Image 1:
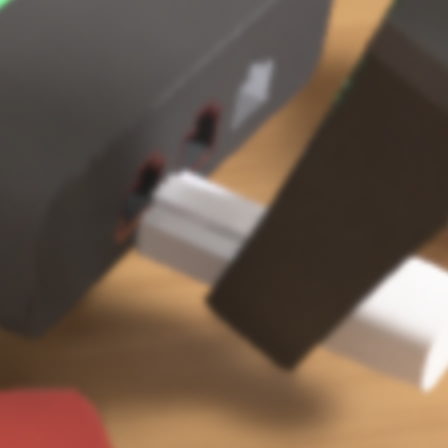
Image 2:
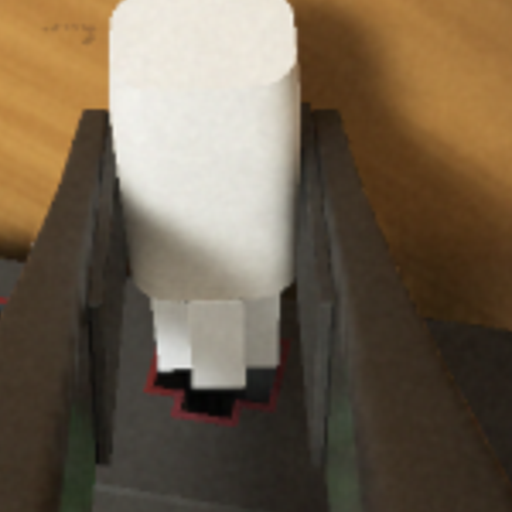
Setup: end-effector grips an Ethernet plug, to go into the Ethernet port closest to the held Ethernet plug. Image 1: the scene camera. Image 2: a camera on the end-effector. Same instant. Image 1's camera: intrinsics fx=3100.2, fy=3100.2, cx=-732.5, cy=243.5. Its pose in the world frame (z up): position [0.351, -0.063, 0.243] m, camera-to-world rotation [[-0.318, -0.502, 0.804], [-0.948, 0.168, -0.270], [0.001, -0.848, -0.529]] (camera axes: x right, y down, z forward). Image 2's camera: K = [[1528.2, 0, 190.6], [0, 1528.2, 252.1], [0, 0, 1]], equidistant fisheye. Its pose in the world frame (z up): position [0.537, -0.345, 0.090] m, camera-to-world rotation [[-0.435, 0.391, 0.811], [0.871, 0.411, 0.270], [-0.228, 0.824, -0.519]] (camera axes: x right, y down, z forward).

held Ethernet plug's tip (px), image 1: [158, 212]
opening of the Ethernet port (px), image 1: [141, 197]
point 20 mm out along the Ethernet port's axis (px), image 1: [278, 245]
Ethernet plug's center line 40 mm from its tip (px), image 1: [430, 331]
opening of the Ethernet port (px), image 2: [217, 366]
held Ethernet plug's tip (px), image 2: [218, 340]
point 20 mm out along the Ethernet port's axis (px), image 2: [196, 256]
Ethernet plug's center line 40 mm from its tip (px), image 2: [203, 61]
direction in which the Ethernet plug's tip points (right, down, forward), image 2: [0.04, 0.59, 0.81]
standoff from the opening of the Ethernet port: 2.8 mm
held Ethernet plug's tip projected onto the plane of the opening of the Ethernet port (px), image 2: [221, 354]
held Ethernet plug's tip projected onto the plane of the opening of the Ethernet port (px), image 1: [140, 206]
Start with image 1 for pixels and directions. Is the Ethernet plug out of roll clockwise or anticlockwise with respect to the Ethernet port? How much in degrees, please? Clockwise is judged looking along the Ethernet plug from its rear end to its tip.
anticlockwise, 14.0 degrees
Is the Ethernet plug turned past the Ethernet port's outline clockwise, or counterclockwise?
counterclockwise
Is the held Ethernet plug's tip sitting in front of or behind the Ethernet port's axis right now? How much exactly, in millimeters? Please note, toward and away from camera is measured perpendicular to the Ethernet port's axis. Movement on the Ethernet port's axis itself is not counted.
behind, 0.7 mm
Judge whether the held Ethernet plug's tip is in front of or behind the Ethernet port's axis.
behind
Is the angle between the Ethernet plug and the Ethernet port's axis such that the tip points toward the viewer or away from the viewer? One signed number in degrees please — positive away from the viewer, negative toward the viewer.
1.0
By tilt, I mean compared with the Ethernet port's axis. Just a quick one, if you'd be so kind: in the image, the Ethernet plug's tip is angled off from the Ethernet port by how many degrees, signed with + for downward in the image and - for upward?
-4.4°
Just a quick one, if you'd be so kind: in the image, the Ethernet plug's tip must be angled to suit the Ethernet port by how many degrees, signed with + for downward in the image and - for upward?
+4.4°
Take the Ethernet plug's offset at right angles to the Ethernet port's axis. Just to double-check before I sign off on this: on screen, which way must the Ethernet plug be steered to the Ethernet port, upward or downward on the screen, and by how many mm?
Upward, 1.2 mm
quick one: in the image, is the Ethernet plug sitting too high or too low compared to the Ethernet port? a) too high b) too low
b
